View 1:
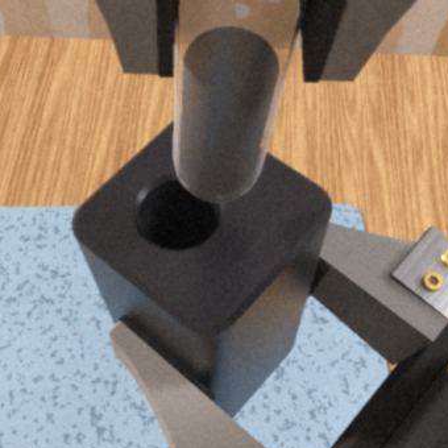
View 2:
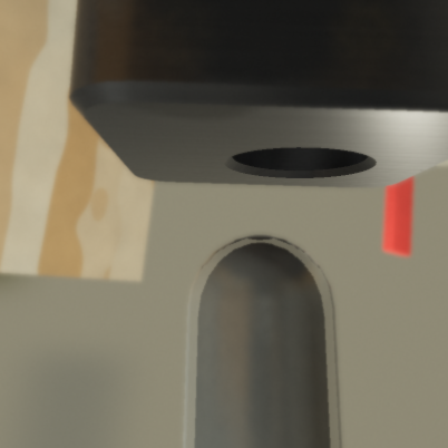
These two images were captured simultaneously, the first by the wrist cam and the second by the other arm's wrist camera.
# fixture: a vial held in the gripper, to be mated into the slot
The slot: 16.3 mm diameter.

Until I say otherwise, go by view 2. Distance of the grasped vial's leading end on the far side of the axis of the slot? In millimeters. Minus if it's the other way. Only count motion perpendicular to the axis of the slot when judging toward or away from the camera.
-5.8
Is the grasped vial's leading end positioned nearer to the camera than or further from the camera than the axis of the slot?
nearer
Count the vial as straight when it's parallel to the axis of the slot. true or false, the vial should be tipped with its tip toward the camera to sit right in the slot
true
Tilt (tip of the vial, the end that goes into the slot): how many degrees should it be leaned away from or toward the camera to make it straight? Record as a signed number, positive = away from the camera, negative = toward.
-8°
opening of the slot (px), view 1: [179, 211]
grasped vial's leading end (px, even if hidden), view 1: [215, 180]
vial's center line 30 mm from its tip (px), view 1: [231, 60]
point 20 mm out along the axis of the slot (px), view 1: [170, 142]
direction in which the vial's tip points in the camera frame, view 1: [-0.03, 0.31, 0.95]
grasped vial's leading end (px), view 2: [260, 237]
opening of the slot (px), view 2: [298, 165]
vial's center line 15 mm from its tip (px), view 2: [261, 387]
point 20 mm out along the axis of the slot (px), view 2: [298, 336]
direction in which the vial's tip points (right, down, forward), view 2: [0.01, -0.95, 0.30]
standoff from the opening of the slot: 9.2 mm
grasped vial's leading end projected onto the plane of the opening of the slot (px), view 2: [261, 154]
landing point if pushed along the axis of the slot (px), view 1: [216, 208]
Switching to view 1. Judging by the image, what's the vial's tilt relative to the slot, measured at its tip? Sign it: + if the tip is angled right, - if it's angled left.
-5°
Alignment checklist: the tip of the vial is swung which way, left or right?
left
